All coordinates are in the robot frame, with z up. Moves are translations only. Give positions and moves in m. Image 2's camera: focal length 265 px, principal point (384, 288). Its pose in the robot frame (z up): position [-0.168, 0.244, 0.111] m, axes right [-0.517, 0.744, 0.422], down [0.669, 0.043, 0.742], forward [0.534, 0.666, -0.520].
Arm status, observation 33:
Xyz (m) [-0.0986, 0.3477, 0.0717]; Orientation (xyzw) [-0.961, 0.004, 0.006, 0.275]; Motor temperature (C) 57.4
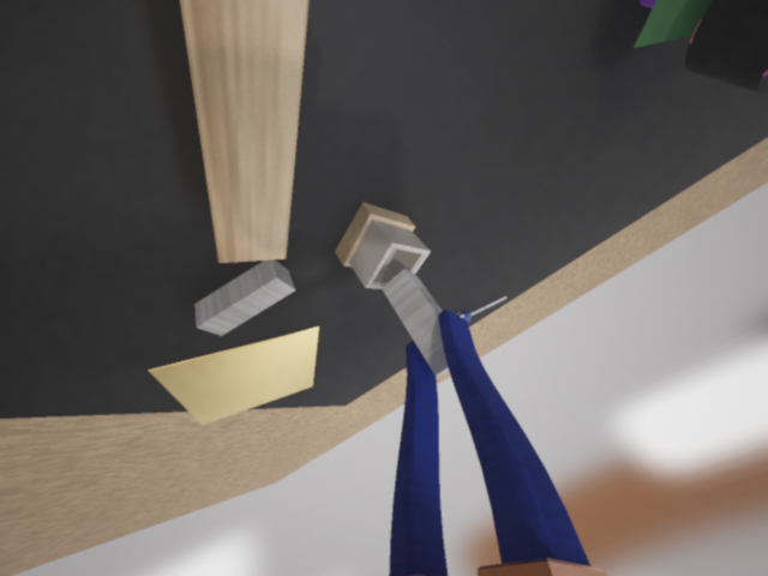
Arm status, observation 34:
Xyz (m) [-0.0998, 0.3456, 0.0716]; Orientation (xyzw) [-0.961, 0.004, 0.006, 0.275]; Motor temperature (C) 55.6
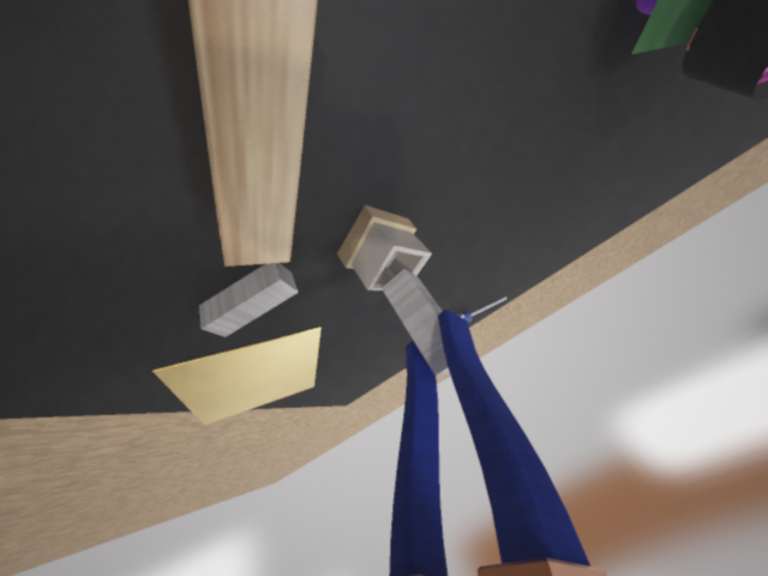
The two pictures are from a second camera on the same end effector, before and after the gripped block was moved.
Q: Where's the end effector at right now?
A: [-0.0998, 0.3456, 0.0716]
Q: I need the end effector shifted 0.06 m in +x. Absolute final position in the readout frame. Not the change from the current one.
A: [-0.0398, 0.3456, 0.0716]
